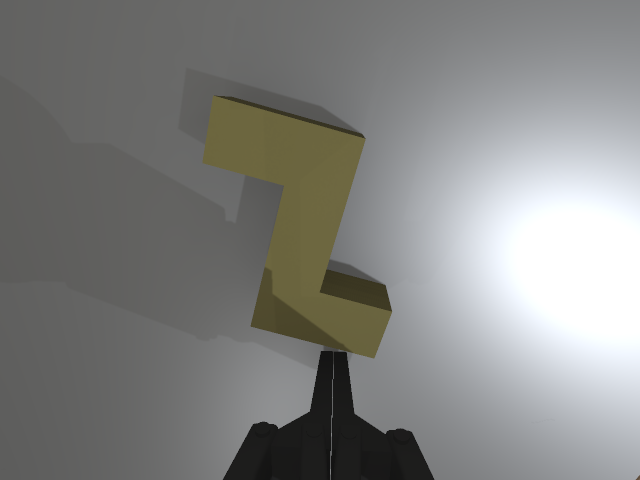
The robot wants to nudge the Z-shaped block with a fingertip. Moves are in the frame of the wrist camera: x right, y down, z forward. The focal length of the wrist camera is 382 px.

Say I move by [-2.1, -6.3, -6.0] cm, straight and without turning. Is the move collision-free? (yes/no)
no

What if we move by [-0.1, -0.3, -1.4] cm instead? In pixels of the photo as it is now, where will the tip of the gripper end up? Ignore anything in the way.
[331, 370]

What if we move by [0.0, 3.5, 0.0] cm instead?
[333, 452]
